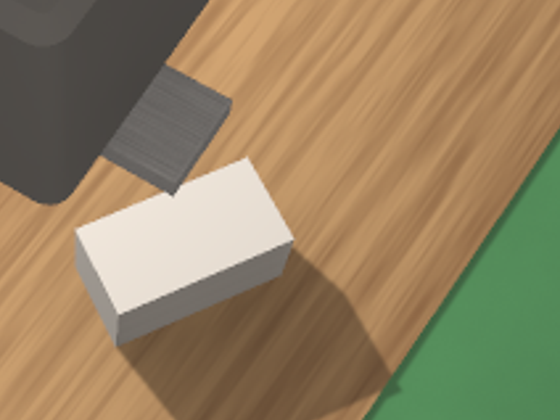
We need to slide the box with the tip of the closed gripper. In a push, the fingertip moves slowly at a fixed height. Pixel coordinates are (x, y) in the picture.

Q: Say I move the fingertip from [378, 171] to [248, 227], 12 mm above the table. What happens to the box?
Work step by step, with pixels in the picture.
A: In the picture, it goes mostly left.
The center of mass is at [181, 253].
The push's line passes through the center of mass.
Pushing left, through the center of mass, slides it with almost no turn.
Answer: It slides along with almost no turn.
